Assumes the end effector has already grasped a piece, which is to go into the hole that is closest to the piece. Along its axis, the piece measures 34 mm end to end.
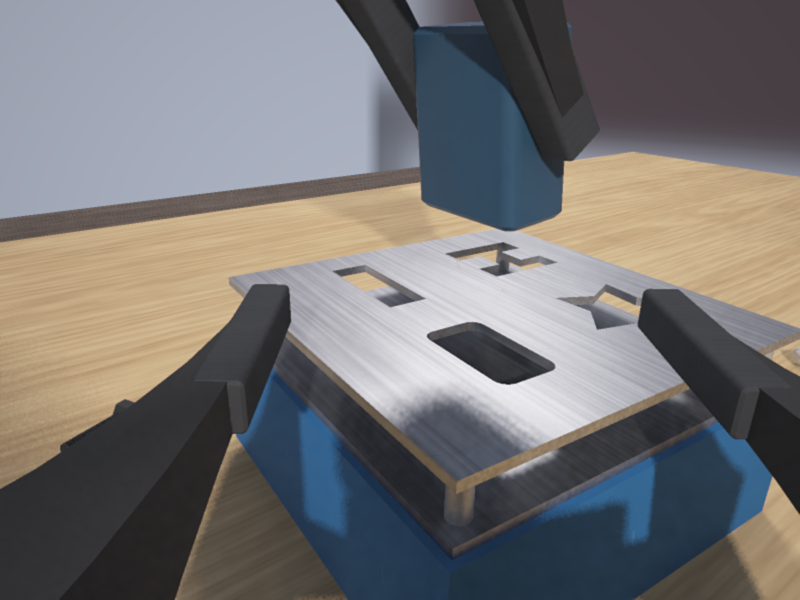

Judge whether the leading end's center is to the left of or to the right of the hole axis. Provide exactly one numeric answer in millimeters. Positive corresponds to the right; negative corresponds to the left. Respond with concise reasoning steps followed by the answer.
Leading end at (487, 210), hole at (488, 350)
Gap along the axis ≈ 31.6 mm
Pushed straight in, it lands at (477, 351)
Its miss has a component of 10.1 px to the left
Scale that way ≈ 4.59 px/mm
Offset = 10.1 / 4.59 = 2.2 mm
Answer: -2.2

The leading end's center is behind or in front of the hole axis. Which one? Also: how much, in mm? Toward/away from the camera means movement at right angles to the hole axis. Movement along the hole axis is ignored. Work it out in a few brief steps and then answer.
Leading end at (487, 210), hole at (488, 350)
Gap along the axis ≈ 31.6 mm
Pushed straight in, it lands at (477, 351)
Its miss has a component of 2.3 px toward the viewer
Scale that way ≈ 2.04 px/mm
Offset = 2.3 / 2.04 = 1.1 mm
Answer: In front, 1.1 mm

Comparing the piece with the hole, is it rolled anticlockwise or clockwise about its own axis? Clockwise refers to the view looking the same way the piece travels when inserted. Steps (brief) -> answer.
Across its leading end, its midline runs from (463, 217) to (511, 203)
Matched to the hole, that would run from (462, 217) to (512, 203)
So it's rolled about 2° anticlockwise
Answer: Anticlockwise

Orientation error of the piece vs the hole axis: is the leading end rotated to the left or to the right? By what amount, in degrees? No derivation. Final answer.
Right, 4°

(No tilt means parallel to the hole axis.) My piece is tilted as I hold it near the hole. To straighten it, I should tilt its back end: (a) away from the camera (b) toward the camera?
a

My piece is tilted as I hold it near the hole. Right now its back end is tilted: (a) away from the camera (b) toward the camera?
b
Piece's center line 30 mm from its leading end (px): (488, 48)
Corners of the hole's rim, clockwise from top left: (420, 334), (475, 319), (562, 367), (504, 388)
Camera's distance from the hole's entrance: 13.8 cm
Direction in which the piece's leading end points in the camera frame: [0.06, 0.90, 0.43]
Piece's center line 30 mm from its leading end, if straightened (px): (499, 48)
